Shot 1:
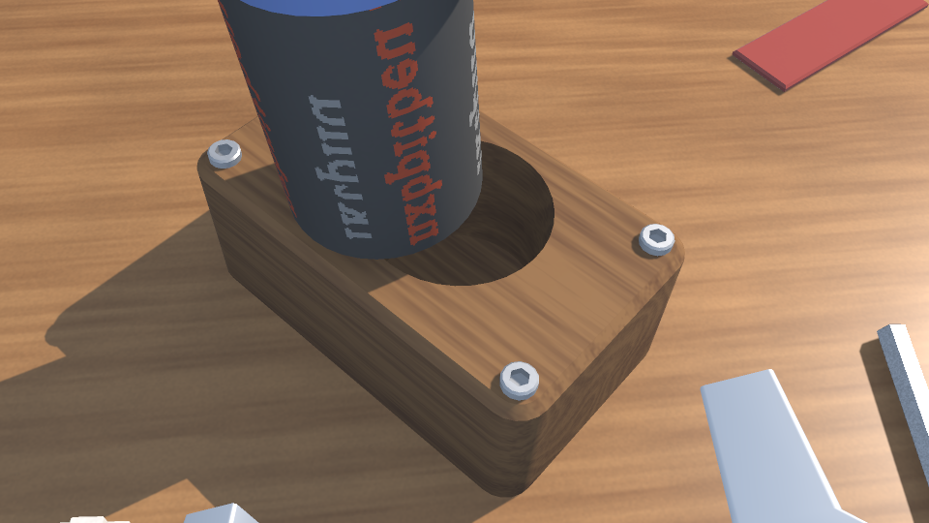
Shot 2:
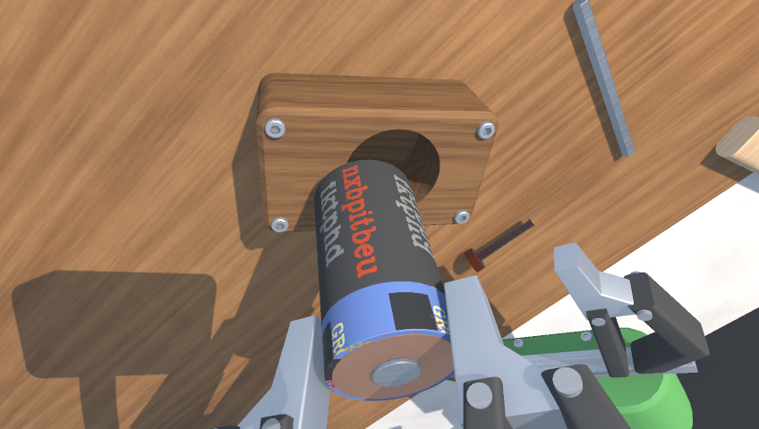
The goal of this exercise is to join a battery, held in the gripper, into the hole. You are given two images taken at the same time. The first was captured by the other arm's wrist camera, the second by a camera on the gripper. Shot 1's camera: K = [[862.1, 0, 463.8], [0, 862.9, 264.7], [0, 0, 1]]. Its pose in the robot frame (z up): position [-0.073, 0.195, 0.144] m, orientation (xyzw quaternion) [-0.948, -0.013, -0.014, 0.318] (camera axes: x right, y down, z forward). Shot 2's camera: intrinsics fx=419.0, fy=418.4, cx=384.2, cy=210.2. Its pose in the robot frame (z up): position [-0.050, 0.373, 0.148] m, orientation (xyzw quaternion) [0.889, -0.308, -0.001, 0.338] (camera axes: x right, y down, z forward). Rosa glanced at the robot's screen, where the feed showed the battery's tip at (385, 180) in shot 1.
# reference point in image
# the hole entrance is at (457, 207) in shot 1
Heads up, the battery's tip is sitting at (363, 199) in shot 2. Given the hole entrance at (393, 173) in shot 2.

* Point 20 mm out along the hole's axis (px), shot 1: (461, 121)
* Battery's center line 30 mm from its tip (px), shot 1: (358, 42)
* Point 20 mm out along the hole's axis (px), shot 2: (407, 208)
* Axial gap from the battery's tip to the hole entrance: 4 mm
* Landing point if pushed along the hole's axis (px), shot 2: (361, 191)
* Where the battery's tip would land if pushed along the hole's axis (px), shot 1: (386, 198)
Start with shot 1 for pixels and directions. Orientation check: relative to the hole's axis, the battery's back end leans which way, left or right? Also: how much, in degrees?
Left, 5°
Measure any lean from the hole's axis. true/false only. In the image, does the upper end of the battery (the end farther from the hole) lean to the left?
true
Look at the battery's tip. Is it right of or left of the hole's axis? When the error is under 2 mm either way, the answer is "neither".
Left
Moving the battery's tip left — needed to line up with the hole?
No
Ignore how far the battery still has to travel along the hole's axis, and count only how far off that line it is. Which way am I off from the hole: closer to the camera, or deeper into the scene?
Deeper into the scene.
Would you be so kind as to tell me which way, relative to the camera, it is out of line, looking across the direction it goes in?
Away from the camera
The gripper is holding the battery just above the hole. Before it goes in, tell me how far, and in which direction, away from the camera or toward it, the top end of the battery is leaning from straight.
2 degrees, toward the camera
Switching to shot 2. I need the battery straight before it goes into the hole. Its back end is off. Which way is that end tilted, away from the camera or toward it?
Away from the camera.
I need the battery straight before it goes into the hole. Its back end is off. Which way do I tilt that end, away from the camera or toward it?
Toward the camera.
